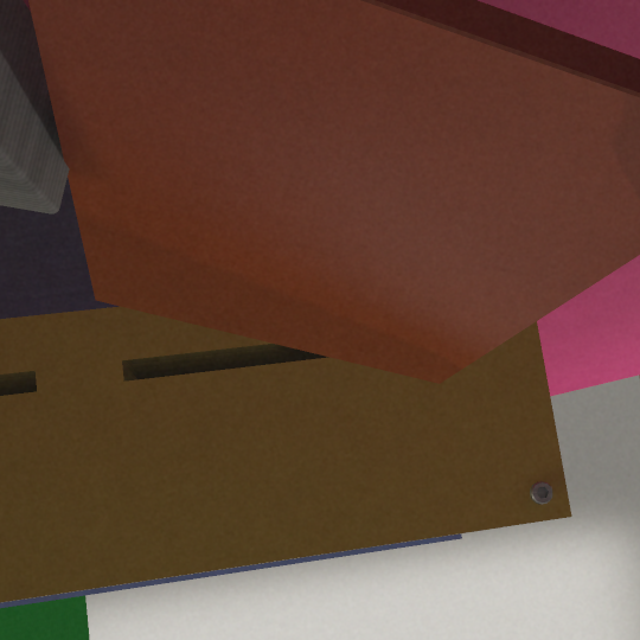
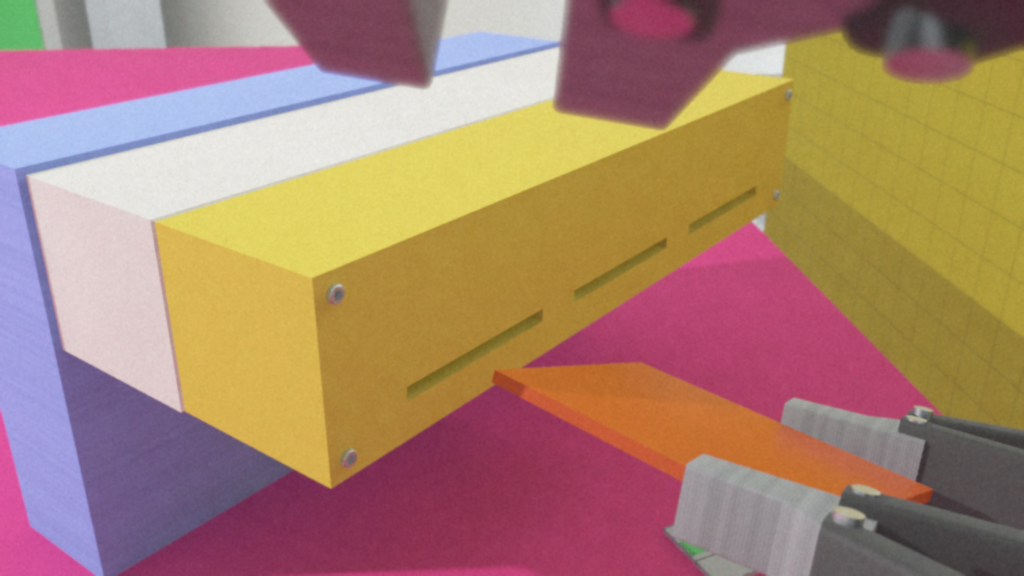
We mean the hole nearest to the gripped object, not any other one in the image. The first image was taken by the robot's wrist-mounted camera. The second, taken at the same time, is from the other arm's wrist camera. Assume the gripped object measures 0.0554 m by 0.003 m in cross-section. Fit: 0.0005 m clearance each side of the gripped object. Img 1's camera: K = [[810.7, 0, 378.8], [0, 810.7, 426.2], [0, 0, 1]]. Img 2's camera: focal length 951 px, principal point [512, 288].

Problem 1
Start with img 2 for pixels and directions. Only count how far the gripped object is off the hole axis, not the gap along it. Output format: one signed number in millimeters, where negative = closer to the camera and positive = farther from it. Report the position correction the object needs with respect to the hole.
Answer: 3.3

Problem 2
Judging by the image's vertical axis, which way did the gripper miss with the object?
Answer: Up

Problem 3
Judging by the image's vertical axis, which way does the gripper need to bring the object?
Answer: Down

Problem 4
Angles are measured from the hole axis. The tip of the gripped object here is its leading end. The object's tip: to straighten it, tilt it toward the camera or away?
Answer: Toward, by 7.6°.

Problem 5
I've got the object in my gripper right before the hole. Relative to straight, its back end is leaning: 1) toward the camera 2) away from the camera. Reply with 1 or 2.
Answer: 1

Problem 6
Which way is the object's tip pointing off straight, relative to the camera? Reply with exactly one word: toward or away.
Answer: away

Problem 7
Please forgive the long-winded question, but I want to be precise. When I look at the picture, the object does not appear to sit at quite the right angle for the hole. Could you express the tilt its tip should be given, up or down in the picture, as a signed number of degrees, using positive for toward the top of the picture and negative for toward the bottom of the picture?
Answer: -4.6°

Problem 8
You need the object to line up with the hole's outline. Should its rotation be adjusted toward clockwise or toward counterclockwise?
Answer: It should be adjusted toward counterclockwise.

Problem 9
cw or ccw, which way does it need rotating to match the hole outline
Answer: ccw
